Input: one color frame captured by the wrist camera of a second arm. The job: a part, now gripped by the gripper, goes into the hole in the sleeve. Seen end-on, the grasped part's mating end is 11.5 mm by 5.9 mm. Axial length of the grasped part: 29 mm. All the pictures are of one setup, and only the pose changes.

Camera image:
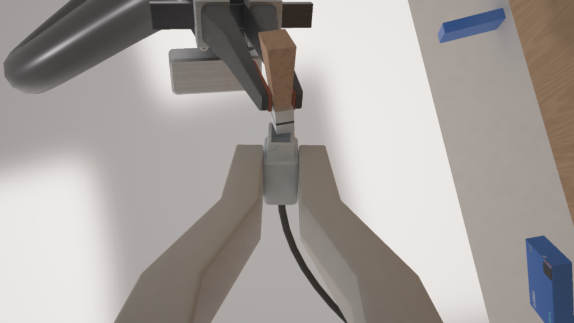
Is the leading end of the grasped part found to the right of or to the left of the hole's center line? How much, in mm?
right, 0.1 mm

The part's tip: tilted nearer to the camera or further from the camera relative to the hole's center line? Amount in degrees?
further, 4°

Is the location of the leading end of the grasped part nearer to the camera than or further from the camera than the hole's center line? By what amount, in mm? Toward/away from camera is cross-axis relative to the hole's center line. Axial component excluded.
further, 1.6 mm
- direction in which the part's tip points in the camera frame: [0.04, 0.78, 0.63]

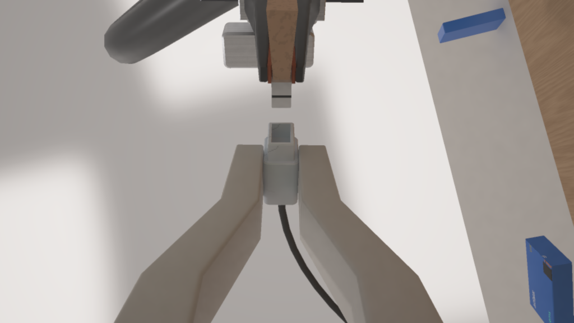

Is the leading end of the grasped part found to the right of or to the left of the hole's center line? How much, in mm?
0.0 mm

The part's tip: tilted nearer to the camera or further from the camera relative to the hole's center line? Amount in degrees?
0°

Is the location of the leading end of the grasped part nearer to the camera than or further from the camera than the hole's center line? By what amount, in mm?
0.0 mm
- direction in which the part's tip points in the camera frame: [-0.01, 0.82, 0.57]

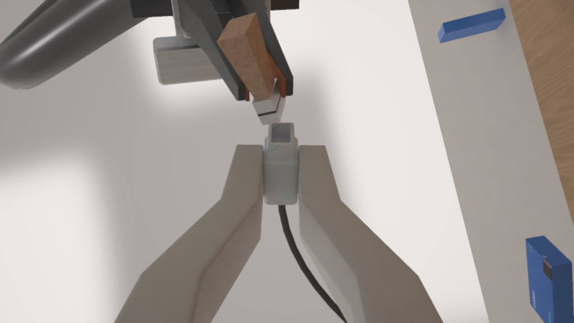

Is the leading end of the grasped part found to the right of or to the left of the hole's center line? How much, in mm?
left, 2.0 mm

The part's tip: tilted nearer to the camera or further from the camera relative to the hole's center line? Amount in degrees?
further, 5°

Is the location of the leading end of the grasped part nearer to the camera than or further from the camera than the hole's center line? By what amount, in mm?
nearer, 3.5 mm
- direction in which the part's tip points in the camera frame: [0.34, 0.73, 0.60]

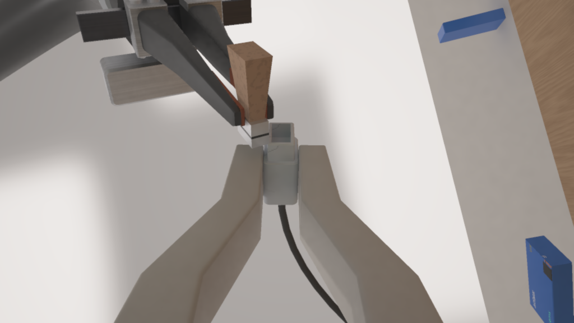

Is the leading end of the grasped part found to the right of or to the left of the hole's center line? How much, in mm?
left, 9.1 mm

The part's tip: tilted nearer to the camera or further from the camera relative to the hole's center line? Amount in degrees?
0°

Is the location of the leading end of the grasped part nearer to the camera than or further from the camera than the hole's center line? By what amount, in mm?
nearer, 3.5 mm
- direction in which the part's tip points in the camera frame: [-0.01, 0.82, 0.58]

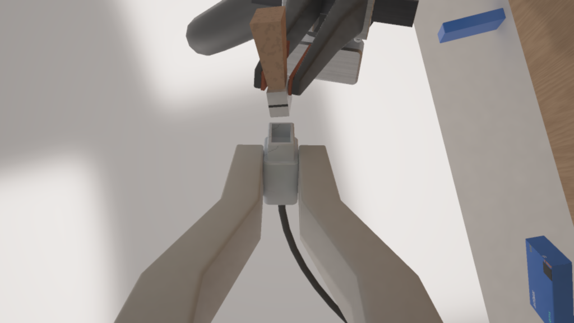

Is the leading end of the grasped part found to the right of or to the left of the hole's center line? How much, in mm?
right, 0.2 mm

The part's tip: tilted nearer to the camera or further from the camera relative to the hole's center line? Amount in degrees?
further, 1°

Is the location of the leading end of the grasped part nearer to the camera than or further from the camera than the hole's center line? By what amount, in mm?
nearer, 1.5 mm
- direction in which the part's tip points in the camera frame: [0.12, 0.80, 0.58]

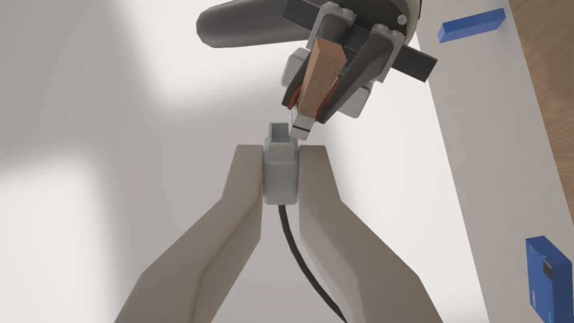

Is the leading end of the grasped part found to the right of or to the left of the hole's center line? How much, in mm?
right, 5.0 mm

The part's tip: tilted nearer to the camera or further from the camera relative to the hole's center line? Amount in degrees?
nearer, 1°

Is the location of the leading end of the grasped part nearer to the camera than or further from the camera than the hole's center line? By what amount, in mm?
further, 0.1 mm
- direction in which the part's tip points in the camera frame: [-0.33, 0.78, 0.52]

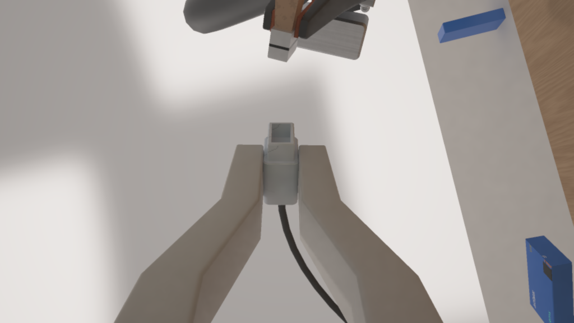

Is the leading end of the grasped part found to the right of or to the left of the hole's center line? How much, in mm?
right, 0.1 mm

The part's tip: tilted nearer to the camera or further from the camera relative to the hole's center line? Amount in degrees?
0°

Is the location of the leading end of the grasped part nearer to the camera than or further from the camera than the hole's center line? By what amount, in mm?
further, 1.5 mm
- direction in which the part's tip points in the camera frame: [-0.15, 0.81, 0.57]

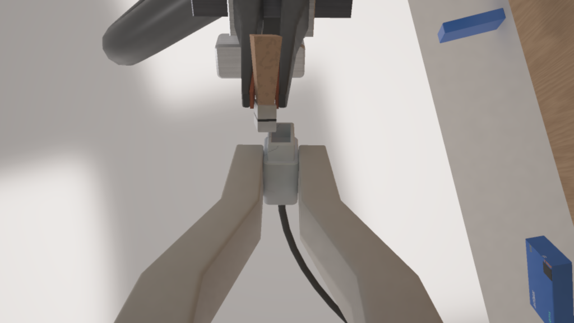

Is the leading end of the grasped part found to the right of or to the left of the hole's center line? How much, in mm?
left, 5.4 mm

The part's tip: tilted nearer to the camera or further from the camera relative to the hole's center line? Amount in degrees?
nearer, 15°

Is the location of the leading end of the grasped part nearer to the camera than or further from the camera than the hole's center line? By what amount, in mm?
further, 0.2 mm
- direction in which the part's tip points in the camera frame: [-0.02, 0.94, 0.33]
